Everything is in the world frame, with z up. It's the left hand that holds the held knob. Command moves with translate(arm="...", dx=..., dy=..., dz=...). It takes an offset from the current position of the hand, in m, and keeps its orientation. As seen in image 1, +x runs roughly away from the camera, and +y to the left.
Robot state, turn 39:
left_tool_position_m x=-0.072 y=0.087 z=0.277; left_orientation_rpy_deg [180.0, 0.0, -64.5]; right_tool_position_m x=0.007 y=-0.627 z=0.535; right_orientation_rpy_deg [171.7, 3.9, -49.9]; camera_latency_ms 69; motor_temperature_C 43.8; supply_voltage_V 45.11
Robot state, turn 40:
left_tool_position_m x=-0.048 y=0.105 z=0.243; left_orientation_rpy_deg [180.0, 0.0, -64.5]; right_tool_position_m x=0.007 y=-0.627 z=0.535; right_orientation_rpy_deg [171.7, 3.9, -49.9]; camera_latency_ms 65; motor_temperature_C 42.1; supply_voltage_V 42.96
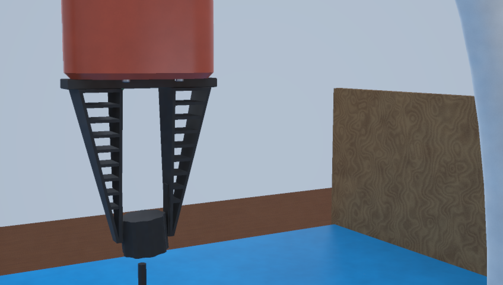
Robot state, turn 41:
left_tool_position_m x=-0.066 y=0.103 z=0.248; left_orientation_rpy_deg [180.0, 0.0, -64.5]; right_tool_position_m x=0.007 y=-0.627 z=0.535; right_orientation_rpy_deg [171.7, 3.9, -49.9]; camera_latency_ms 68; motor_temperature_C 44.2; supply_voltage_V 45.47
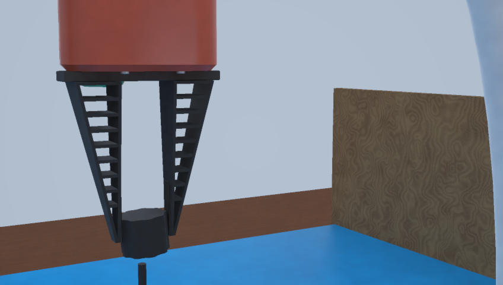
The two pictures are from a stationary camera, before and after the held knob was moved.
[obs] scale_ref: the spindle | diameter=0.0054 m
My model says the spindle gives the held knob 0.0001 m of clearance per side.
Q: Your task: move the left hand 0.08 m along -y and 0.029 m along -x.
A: translate(arm="left", dx=-0.029, dy=-0.080, dz=0.000)
